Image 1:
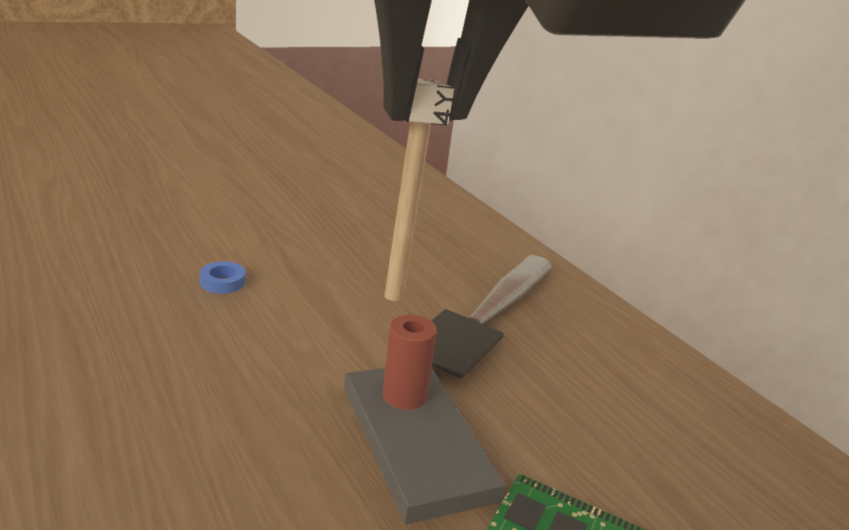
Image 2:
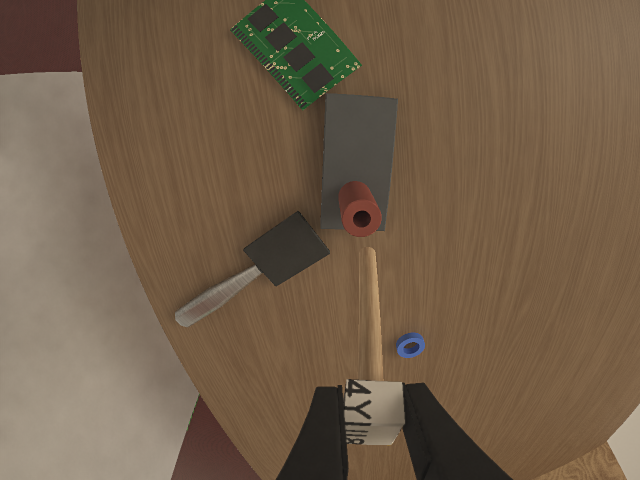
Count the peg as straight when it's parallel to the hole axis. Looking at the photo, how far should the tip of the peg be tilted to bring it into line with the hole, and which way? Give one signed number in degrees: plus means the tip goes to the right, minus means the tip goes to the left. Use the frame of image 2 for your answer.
-7.1°
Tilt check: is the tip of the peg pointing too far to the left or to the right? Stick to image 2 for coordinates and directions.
right
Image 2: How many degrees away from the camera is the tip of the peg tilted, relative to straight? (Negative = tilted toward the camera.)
-4.5°
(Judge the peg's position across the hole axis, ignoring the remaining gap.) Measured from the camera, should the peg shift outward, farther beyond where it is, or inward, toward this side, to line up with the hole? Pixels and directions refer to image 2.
Inward
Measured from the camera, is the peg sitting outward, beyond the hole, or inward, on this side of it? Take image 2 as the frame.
Outward
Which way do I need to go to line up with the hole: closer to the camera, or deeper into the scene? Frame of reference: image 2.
Closer to the camera.
